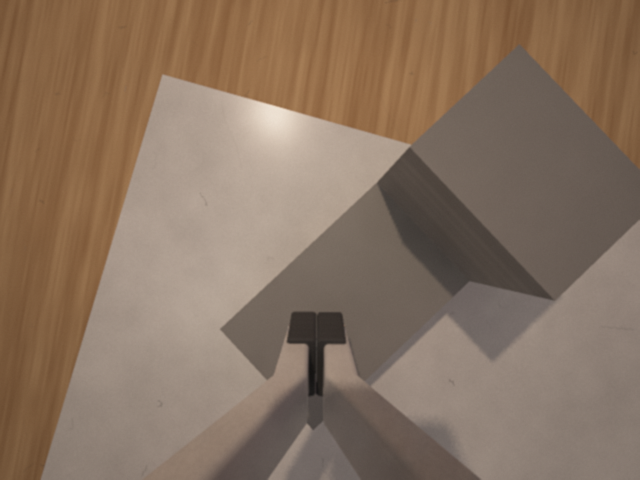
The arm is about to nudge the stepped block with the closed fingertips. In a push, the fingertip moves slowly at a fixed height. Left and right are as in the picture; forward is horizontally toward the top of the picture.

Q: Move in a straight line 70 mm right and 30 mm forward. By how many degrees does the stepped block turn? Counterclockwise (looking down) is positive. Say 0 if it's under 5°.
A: 16
